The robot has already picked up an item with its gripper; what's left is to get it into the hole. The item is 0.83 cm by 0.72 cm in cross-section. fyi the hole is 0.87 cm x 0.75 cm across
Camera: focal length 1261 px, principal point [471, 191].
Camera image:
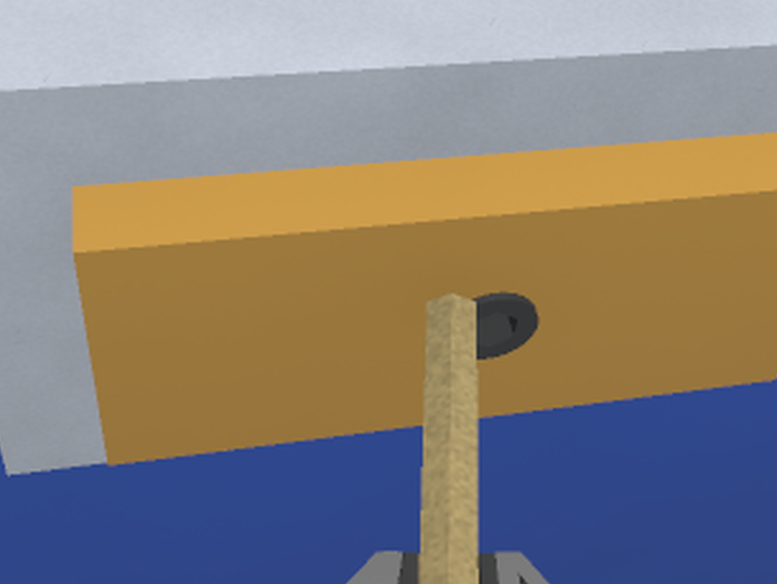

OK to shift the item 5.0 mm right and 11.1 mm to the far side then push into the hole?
Not yet. Swing the item's back end 12° right and 4° to the far side, pivoting on its leading end. Roll it 6° clockwise, as seen from its back end. Then make that move, and push it straight in.

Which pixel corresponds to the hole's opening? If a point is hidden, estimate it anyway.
[492, 330]

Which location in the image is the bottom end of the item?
[451, 308]

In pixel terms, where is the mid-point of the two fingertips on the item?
[448, 571]

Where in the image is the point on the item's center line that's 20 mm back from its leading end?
[450, 423]

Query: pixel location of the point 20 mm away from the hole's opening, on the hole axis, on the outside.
[525, 439]

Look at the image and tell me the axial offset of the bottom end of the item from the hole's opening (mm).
2.2

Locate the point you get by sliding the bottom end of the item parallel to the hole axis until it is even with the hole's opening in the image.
[448, 296]

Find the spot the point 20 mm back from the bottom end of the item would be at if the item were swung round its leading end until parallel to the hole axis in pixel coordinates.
[483, 422]
